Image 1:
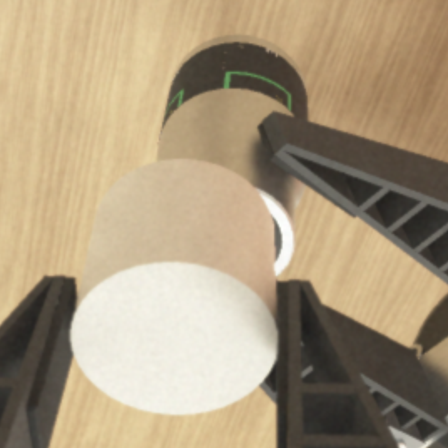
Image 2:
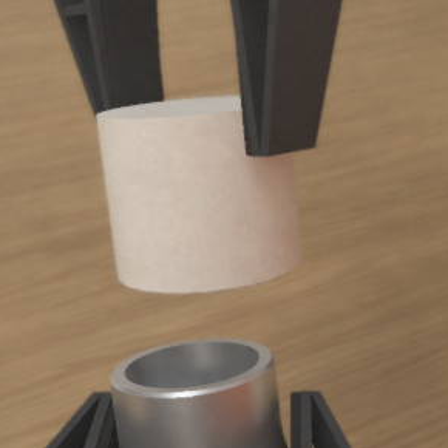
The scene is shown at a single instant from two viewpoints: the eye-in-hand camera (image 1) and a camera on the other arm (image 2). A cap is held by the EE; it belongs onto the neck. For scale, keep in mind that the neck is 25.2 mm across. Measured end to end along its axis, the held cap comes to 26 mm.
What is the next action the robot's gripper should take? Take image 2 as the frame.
Swing the cap's rear end 2.1° away from the camera, pivoting on its leading end. Shift the cap 4.6 mm left and 11.4 mm toward the camera. Then push it straight on.
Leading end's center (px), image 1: (184, 232)
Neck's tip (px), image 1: (226, 240)
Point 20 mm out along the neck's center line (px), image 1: (219, 314)
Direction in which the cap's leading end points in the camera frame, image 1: [-0.01, -0.55, 0.84]
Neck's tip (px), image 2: (192, 363)
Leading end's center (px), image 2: (210, 267)
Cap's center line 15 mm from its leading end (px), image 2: (200, 175)
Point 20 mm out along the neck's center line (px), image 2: (176, 235)
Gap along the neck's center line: 12.1 mm
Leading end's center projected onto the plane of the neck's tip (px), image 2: (218, 337)
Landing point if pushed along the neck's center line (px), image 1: (190, 191)
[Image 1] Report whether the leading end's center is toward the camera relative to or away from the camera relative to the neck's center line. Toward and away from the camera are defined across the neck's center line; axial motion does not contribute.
Toward
